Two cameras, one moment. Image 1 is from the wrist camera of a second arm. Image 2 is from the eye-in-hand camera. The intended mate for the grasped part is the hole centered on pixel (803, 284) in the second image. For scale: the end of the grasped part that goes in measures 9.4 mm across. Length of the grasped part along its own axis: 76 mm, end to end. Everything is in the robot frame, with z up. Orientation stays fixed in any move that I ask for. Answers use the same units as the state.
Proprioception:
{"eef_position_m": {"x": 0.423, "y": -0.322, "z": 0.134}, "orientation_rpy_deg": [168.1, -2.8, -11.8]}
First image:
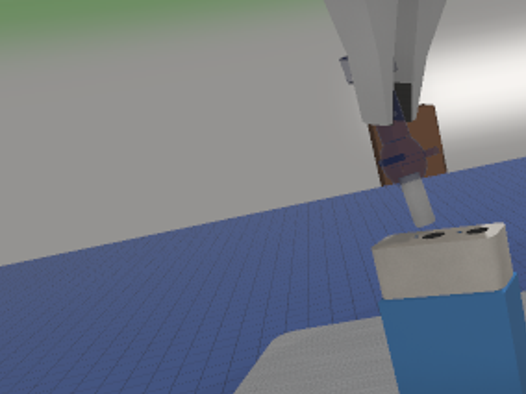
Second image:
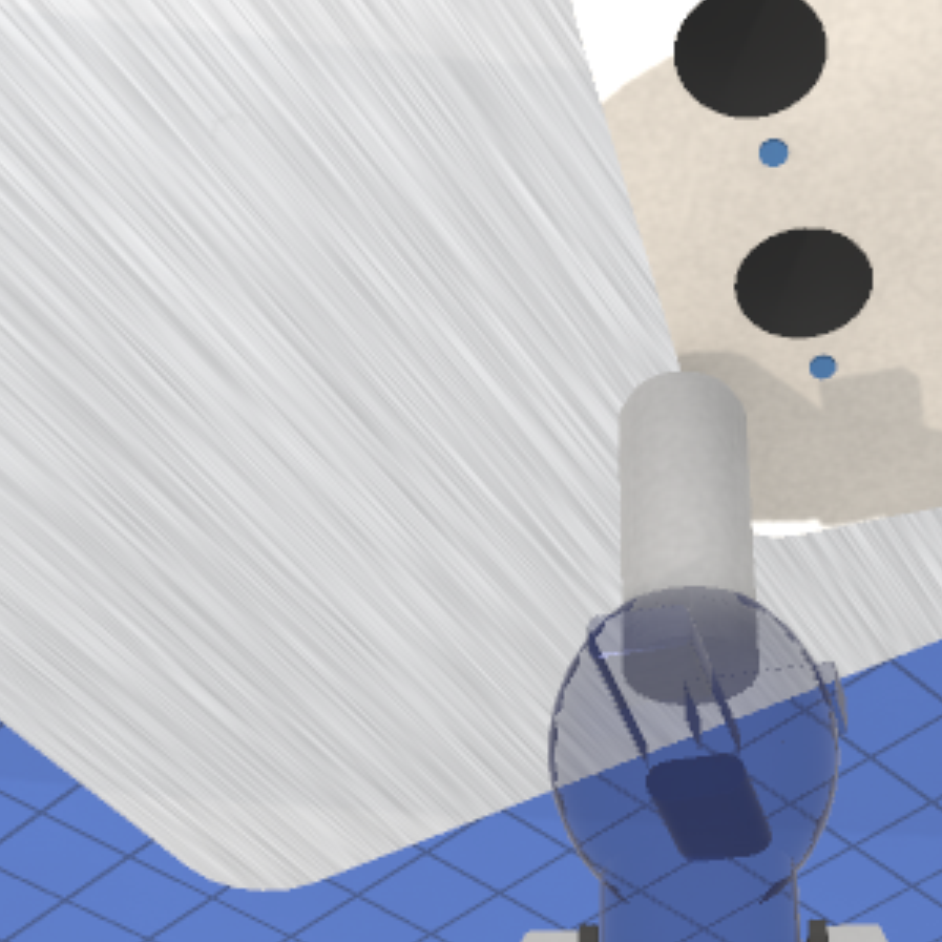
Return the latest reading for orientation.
[168.1, -2.8, -11.8]
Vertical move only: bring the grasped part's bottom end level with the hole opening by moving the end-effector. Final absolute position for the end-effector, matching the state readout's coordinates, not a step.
{"x": 0.423, "y": -0.322, "z": 0.131}
